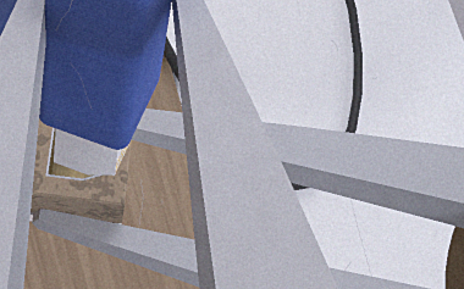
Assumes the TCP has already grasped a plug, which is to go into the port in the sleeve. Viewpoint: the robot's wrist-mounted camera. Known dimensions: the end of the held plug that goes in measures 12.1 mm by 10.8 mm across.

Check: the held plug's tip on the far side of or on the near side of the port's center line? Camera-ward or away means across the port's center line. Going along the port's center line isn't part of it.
near side
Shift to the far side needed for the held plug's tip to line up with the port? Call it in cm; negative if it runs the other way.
+0.83
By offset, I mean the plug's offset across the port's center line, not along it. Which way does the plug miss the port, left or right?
right
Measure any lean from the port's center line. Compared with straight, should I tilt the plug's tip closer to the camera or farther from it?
Farther from the camera.
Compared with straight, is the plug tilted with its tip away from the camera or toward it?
It's tilted with its tip toward the camera.
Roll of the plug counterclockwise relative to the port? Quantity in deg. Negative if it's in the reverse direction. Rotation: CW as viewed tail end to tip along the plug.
-15
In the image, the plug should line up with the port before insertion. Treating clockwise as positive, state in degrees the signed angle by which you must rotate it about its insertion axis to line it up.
-15°
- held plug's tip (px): (94, 147)
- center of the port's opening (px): (80, 146)
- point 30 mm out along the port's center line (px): (81, 95)
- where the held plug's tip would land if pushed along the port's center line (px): (92, 187)
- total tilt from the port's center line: 20°
